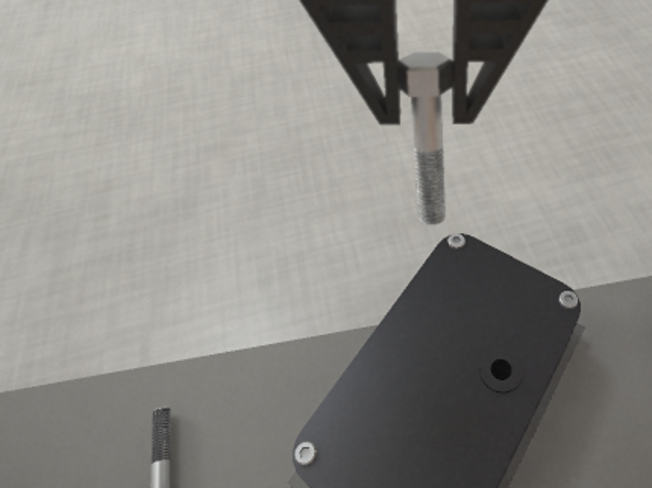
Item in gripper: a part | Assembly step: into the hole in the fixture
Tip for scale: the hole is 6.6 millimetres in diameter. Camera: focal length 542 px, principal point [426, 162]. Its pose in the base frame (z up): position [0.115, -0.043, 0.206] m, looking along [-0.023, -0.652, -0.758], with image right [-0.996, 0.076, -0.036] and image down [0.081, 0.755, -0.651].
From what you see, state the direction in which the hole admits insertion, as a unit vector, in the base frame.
[0.00, 0.00, -1.00]
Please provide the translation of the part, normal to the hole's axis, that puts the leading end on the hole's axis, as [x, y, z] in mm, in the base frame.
[-18.8, 8.0, 0.0]
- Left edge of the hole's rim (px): [490, 368]
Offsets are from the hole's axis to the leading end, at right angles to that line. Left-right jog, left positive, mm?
-19.9 mm
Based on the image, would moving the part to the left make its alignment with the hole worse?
Yes
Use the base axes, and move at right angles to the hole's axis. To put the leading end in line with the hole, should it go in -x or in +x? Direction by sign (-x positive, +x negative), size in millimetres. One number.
18.8
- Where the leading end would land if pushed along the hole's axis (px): [438, 349]
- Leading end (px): [432, 217]
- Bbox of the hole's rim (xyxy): [490, 358, 512, 380]
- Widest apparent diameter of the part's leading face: 27 px
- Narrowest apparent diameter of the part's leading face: 16 px
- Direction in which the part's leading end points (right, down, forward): [0.05, 0.87, 0.49]
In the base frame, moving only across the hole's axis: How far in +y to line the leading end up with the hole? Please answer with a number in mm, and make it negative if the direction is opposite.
8.0
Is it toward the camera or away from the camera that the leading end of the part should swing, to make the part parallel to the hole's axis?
Away
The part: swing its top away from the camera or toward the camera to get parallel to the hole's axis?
Toward
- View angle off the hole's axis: 20°
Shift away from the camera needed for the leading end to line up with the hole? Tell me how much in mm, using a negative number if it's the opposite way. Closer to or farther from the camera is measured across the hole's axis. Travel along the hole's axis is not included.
-4.2
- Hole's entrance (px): [501, 369]
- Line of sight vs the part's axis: 55°
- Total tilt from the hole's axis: 20°
